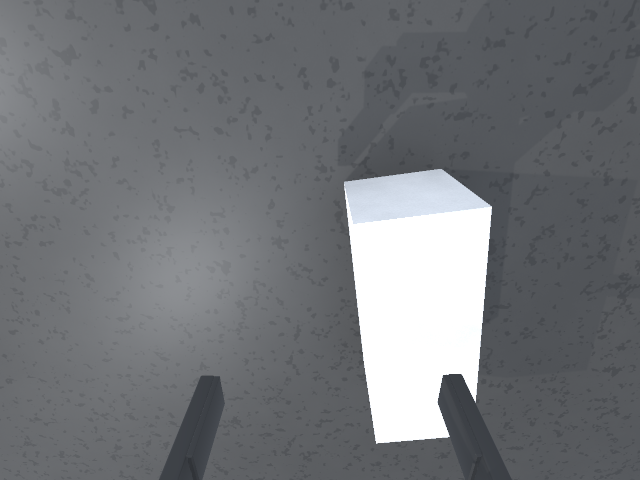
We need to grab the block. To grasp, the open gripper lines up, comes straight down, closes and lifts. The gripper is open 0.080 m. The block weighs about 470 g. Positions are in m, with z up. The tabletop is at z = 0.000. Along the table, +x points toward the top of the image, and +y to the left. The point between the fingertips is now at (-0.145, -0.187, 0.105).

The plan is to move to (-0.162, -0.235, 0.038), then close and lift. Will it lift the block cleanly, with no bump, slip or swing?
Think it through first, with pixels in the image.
Open fingertips: (341, 313) and (483, 312)
Their height above the table: 0.038 m
Way in: clear.
The fingers overlap it by 0.026 m from their tips.
Width at the pads: 0.058 m
Once gripped, the pads press on it about 5° from head-on.
Weight: about 470 g
Center of mass: (408, 308), 0.003 m horizontally from the middle of where it's gripped
The pads can hold that.
Answer: Yes

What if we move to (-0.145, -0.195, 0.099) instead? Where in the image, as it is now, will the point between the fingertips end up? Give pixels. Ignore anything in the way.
(352, 376)

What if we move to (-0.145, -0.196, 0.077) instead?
(349, 336)

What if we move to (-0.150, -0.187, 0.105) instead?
(330, 398)
